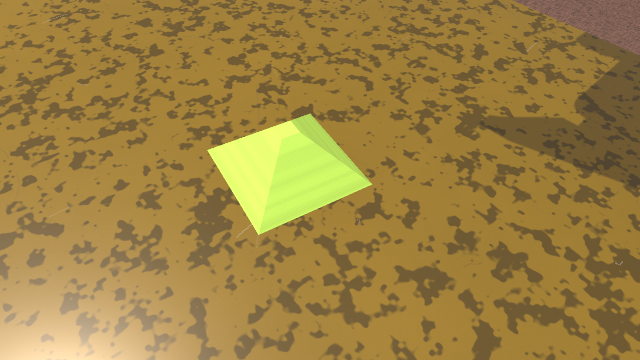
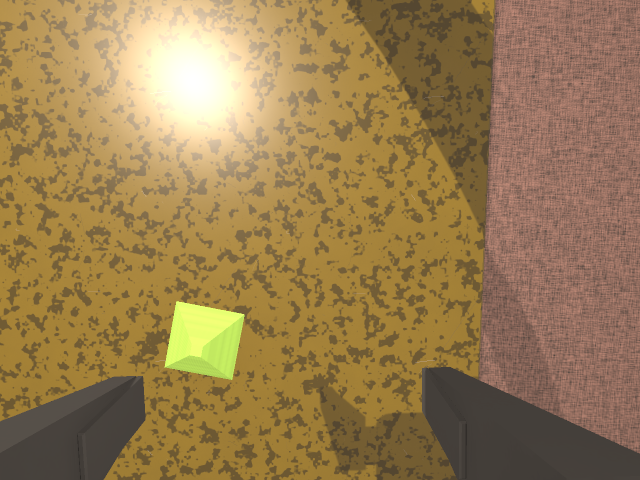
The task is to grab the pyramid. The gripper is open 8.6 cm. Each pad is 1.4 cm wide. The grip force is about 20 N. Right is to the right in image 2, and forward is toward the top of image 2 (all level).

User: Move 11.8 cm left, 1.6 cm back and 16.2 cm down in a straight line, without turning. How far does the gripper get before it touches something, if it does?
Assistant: All the way
